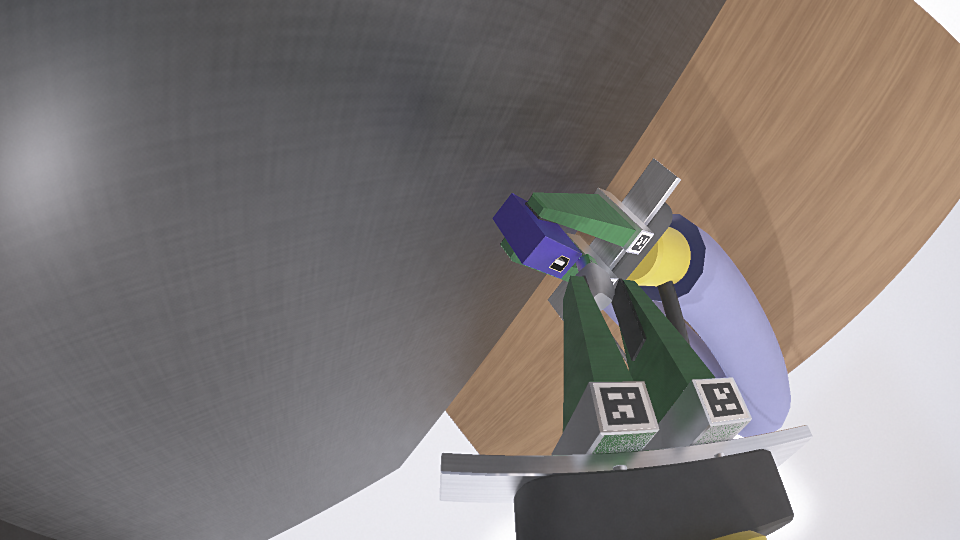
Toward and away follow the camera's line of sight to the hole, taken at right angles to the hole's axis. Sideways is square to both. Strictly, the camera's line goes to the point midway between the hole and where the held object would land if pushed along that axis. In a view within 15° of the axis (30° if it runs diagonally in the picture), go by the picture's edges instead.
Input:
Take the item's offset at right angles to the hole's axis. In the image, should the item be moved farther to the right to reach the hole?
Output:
No
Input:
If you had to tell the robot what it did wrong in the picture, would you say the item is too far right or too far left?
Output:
I'd say it's too far right.
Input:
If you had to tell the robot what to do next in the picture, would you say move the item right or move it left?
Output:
I'd say move it left.
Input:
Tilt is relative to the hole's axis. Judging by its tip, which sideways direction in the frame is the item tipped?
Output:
Right
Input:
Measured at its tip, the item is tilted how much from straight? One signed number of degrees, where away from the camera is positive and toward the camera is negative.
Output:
+17°
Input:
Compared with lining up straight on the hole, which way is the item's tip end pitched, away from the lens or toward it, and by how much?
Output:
Away from the lens, 17°
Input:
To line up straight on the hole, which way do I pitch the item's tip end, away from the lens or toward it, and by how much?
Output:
Toward the lens, 17°
